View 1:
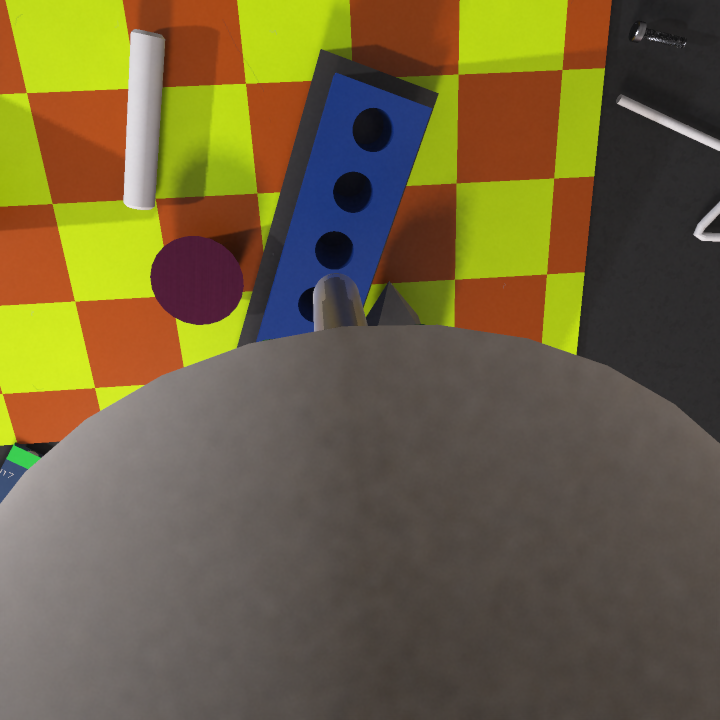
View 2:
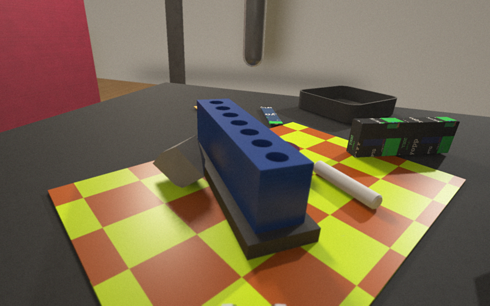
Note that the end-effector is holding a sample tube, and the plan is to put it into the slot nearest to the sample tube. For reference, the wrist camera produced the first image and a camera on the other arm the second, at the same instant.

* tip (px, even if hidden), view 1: (335, 289)
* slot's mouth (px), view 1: (334, 250)
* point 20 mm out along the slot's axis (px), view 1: (335, 264)
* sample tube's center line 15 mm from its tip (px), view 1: (337, 305)
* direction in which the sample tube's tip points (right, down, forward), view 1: [-0.08, -0.39, 0.92]
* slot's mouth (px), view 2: (249, 132)
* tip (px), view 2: (252, 66)
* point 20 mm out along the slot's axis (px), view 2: (251, 104)
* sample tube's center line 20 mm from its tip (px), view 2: (254, 33)
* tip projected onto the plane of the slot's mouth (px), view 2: (248, 131)
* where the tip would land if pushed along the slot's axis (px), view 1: (332, 254)

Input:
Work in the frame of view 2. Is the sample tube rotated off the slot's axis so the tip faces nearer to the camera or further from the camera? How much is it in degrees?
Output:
1 deg further

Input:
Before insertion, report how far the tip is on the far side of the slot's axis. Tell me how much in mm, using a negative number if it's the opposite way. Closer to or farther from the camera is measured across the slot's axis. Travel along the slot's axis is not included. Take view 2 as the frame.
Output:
1.6

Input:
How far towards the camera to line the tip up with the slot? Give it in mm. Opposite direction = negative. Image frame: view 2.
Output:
1.6

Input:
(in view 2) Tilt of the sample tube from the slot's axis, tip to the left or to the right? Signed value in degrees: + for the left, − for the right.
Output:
-1

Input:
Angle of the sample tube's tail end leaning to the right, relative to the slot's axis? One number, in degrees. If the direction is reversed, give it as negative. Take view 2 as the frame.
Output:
-1

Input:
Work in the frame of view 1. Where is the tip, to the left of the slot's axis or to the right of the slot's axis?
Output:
left

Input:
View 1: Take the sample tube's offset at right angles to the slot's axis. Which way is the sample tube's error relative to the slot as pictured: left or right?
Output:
Left
